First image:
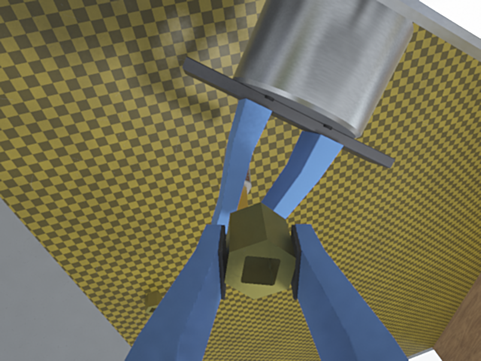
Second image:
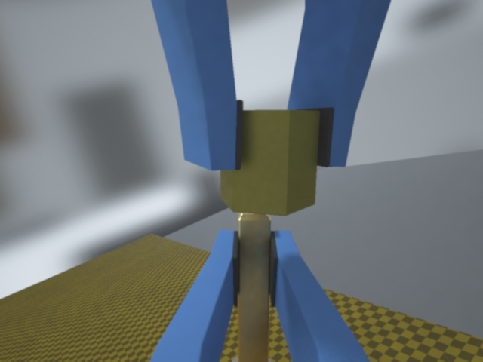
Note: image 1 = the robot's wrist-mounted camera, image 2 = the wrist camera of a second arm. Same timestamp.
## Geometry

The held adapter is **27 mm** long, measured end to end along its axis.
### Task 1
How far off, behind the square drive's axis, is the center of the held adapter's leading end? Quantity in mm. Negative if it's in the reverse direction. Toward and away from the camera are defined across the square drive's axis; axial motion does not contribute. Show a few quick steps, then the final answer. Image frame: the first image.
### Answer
The first image: leading end at (255, 229), square drive at (235, 258)
The second image: leading end at (266, 201), square drive at (254, 210)
Let g be the gap along the axis, d the offset away from the first image's camera, and s the offset to the right in the first image
s ≈ 10.3 mm
In the first image it looks -12.7 mm out along the axis: 0.67 g + 0.74 d - 0.04 s = -12.7
In the second image it looks 2.8 mm out along the axis: 0.96 g + 0.23 d - 0.13 s = 2.8
Solving: g = 10.6 mm, d = -26.2 mm
Answer: -26.2
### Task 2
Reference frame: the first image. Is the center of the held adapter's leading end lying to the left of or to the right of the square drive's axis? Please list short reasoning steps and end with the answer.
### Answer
Leading end at (255, 229), square drive at (235, 258)
Gap along the axis ≈ 10.5 mm
Pushed straight on, it lands at (254, 216)
Its miss has a component of 20.4 px to the right
Scale that way ≈ 1.99 px/mm
Offset = 20.4 / 1.99 = 10.3 mm
Answer: right
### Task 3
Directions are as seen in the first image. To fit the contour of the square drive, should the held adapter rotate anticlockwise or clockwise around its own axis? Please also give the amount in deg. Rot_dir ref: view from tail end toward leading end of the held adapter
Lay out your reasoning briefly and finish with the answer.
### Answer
Across its leading end, its midline runs from (227, 226) to (282, 232)
Matched to the square drive, that would run from (230, 219) to (279, 238)
So it's rolled about 17° anticlockwise
Answer: 17° clockwise
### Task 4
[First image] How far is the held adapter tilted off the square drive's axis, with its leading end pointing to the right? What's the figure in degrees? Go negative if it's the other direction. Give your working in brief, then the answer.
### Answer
Leading end at (255, 229)
20 mm back along its center line: (258, 258)
If it were straight, that would be at (258, 260)
The difference has a component of 0.9 px to the right
At about 2.56 px/mm, that's 0.9 / 2.56 = 0.4 mm
Its tail end leans asin(0.4 / 20) = 1° that way, so its leading end points to the left
Answer: -1
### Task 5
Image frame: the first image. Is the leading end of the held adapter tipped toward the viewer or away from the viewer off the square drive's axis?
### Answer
away
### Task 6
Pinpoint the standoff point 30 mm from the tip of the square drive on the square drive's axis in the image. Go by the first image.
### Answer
(234, 306)
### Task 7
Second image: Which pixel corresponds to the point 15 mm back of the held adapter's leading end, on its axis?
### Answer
(267, 152)
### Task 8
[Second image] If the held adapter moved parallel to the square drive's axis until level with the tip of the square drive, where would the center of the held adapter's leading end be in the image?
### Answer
(265, 234)
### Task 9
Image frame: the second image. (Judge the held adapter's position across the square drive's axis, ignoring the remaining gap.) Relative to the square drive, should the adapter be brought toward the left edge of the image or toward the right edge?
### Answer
It should be brought toward the left edge.
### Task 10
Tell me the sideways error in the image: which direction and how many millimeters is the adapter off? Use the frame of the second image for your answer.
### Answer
Right, 4.1 mm
